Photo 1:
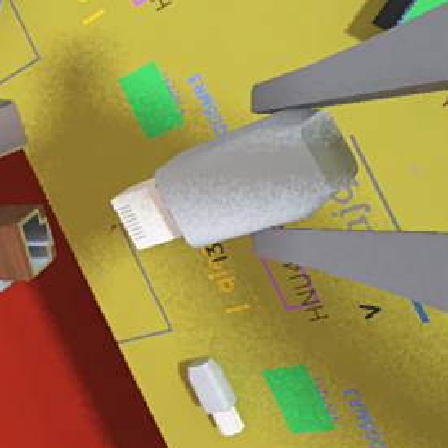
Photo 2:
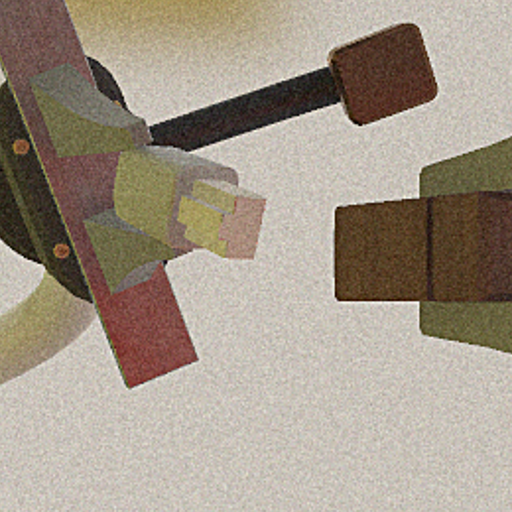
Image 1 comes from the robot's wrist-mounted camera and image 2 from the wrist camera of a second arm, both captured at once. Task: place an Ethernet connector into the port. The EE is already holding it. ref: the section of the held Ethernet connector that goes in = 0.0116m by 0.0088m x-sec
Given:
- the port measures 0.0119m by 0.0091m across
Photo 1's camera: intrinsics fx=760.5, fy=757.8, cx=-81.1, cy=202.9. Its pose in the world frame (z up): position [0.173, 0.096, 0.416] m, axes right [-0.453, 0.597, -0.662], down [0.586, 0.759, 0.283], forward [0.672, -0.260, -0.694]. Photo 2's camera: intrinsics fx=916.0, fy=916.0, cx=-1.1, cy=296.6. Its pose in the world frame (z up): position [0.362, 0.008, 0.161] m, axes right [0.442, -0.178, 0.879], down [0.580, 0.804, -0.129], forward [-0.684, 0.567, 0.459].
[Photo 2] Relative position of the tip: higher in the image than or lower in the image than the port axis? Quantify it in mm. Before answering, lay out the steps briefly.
Tip at x=245, y=228, port at x=363, y=254
Gap along the axis ≈ 26.6 mm
Pushed straight in, it lands at x=368, y=217
Its miss has a component of 37.0 px toward the top of the picture
Scale that way ≈ 6.44 px/mm
Offset = 37.0 / 6.44 = 5.7 mm
So: 5.7 mm higher
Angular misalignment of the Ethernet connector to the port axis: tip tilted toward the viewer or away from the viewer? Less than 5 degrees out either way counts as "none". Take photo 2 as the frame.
toward
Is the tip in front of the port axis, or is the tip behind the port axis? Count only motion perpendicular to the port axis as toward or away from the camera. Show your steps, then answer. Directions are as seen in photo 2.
Photo 2: tip at x=245, y=228, port at x=363, y=254
Photo 1: tip at x=132, y=218, port at x=35, y=242
Let g be the gap along the axis, d the offset away from photo 2's camera, and s the offset downward in photo 2
s ≈ -5.8 mm
In photo 2 it looks 19.7 mm out along the axis: 0.77 g - 0.64 d - 0.02 s = 19.7
In photo 1 it looks -4.8 mm across the axis (down is positive): 0.36 d + 0.93 s = -4.8
Solving: g = 26.8 mm, d = 1.7 mm
So: behind
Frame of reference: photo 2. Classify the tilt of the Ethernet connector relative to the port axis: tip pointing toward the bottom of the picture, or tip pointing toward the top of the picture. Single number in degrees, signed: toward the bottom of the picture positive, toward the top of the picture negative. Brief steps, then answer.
Tip at x=245, y=228
30 mm back along its center line: x=166, y=192
If it were straight, that would be at x=143, y=237
The difference has a component of 44.2 px toward the top of the picture
At about 4.77 px/mm, that's 44.2 / 4.77 = 9.3 mm
Its back end leans asin(9.3 / 30) = 18° that way, so its tip points toward the bottom of the picture
So: 18
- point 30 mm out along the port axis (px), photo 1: x=156, y=241
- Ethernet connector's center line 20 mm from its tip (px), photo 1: x=210, y=191
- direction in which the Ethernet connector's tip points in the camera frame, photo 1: [-0.49, 0.27, 0.83]
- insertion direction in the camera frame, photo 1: [-0.73, 0.04, 0.68]
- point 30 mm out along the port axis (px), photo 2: x=228, y=261
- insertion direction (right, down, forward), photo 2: [0.48, 0.00, -0.88]
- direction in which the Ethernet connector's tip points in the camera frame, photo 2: [0.32, 0.32, -0.89]
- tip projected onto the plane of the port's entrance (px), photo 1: x=26, y=221
